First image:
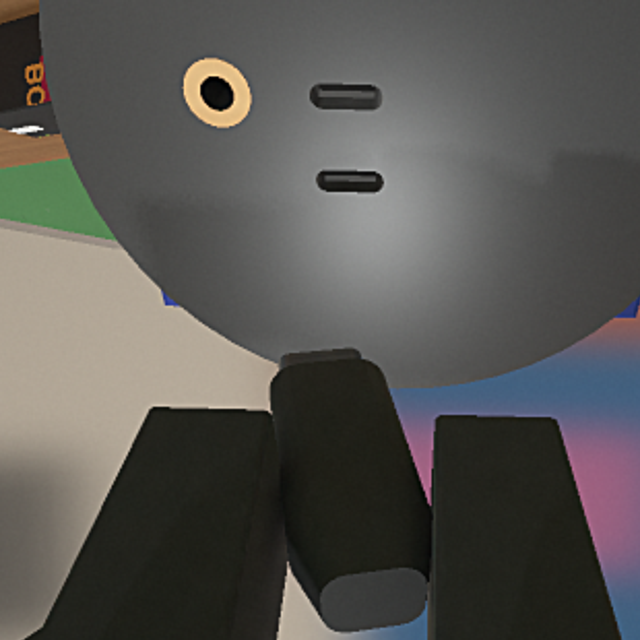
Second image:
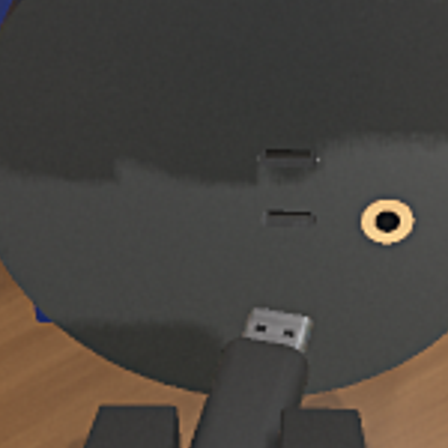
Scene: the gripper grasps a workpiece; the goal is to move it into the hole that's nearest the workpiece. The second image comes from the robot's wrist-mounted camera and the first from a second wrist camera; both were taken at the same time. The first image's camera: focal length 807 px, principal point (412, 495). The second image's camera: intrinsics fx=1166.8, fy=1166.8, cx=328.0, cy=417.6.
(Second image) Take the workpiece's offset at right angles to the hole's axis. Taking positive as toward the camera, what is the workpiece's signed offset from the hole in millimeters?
-1.0 mm
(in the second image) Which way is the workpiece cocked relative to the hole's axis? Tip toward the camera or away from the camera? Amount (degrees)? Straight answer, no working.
13 degrees toward
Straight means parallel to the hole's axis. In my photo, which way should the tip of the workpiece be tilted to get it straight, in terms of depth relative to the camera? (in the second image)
Away from the camera
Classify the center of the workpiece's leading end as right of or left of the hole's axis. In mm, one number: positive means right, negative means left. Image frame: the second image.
0.4
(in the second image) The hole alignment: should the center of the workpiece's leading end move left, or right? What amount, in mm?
0.4 mm left
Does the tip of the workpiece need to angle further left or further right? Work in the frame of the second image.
Further left
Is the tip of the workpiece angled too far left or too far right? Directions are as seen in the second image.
Too far right
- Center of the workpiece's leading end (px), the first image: (319, 360)
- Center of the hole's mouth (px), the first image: (349, 181)
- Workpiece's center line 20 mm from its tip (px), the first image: (346, 478)
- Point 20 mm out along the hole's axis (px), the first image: (337, 271)
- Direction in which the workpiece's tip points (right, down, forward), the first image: [-0.20, -0.60, 0.78]
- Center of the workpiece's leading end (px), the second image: (281, 317)
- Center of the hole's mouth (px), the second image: (287, 158)
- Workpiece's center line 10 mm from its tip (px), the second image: (261, 378)
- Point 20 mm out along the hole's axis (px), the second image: (283, 235)
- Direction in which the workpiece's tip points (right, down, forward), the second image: [0.22, -0.80, 0.56]
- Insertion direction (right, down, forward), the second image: [0.01, -0.68, 0.73]
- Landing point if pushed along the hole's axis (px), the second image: (290, 164)
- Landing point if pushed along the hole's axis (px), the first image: (346, 174)
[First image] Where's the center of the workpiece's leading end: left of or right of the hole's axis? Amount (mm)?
0.6 mm left
